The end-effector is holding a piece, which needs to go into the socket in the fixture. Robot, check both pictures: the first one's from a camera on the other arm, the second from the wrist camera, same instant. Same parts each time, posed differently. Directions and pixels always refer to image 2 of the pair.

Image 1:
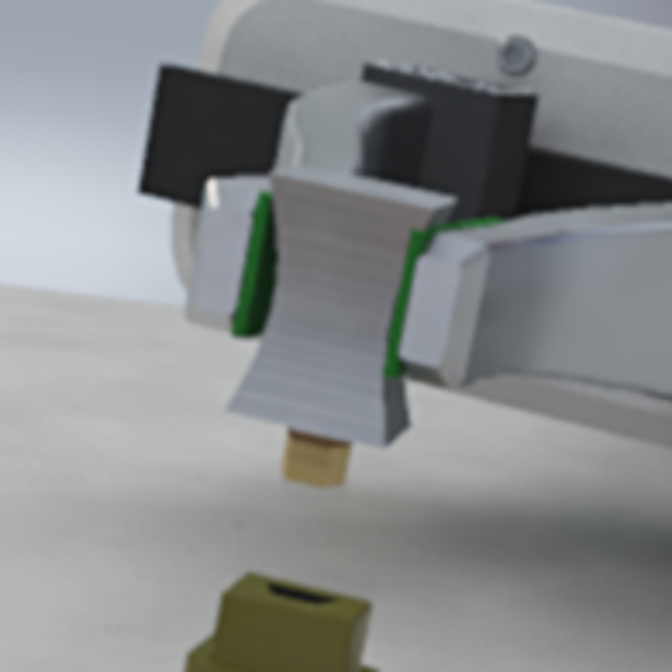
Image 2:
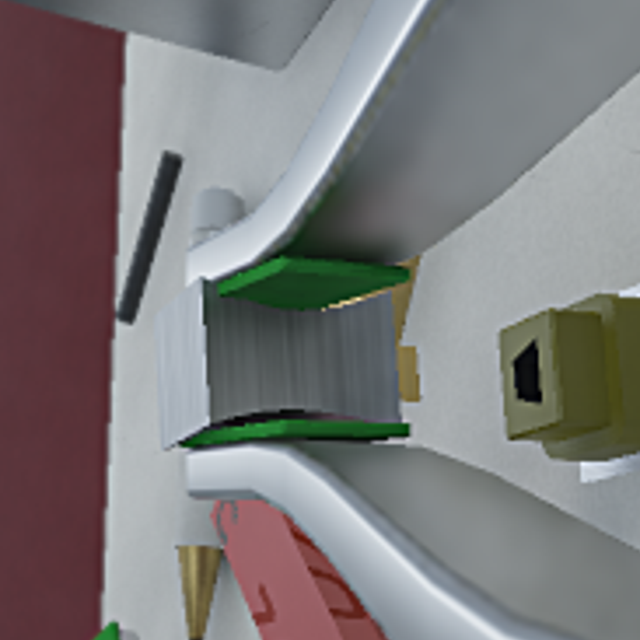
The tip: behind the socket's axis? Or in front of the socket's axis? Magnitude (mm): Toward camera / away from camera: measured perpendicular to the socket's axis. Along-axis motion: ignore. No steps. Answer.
behind, 4.8 mm

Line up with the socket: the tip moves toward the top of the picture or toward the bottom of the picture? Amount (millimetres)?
up, 1.0 mm

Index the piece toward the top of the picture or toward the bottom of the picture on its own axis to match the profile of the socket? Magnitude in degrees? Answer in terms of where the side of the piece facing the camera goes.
down, 1°

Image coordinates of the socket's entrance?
(526, 375)

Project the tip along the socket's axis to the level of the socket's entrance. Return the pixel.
(498, 383)

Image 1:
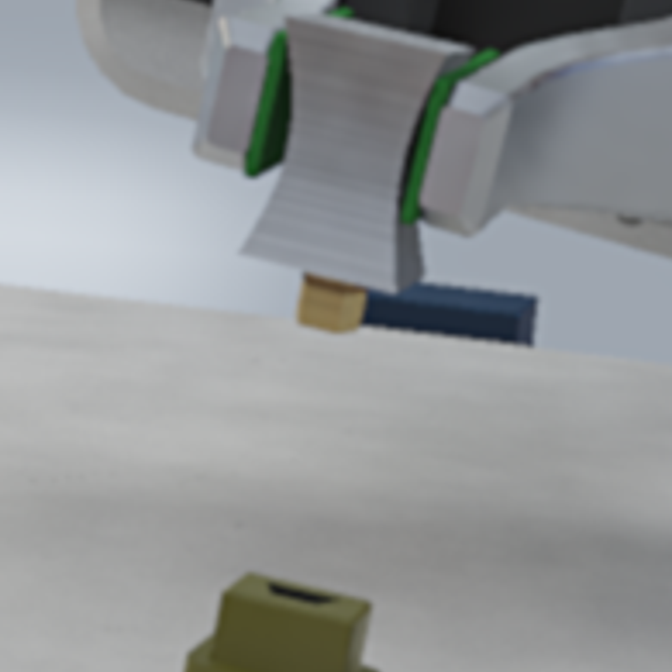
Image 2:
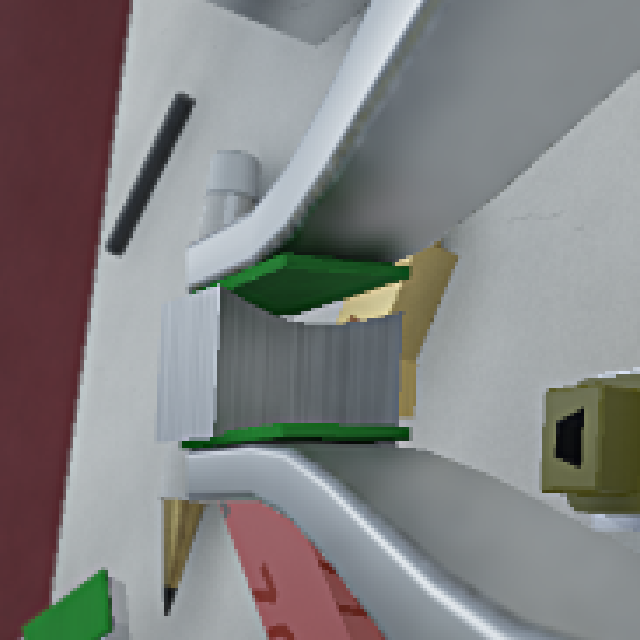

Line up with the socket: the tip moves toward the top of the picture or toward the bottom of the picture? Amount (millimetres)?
down, 2.7 mm

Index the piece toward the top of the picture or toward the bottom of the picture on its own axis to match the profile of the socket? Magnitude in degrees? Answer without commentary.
up, 1°

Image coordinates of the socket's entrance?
(568, 438)

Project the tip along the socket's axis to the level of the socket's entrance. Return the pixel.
(571, 415)
